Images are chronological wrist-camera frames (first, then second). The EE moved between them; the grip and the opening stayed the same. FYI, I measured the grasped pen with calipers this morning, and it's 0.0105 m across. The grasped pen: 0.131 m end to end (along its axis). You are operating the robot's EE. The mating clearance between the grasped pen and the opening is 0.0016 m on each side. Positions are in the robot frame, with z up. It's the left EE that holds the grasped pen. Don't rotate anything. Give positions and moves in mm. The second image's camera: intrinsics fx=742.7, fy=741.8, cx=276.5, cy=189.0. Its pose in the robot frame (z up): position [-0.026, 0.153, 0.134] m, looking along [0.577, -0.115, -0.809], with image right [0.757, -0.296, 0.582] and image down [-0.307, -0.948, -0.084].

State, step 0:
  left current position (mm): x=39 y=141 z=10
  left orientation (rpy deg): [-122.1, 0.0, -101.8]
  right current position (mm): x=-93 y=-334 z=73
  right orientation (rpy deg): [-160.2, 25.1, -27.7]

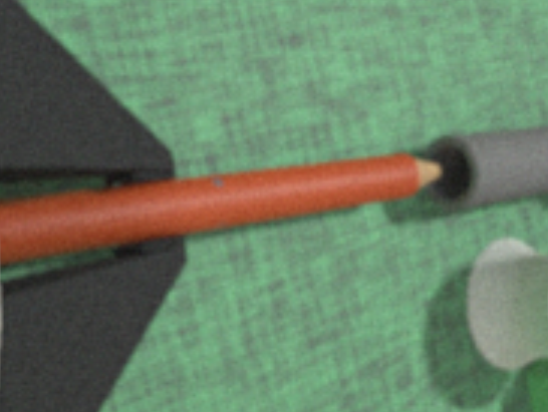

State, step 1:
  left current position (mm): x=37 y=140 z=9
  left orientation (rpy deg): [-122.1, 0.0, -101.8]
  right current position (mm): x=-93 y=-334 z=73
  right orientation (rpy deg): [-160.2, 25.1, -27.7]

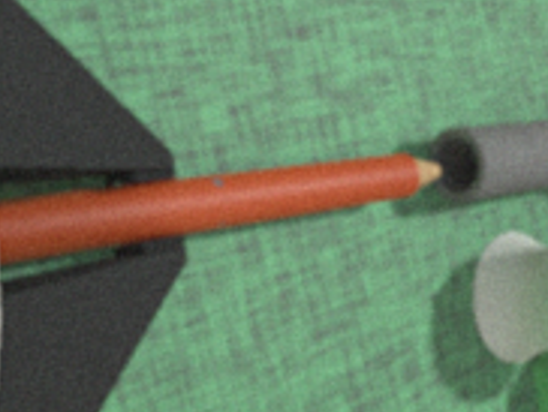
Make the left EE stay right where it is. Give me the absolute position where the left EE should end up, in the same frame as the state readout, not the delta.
x=37 y=140 z=9
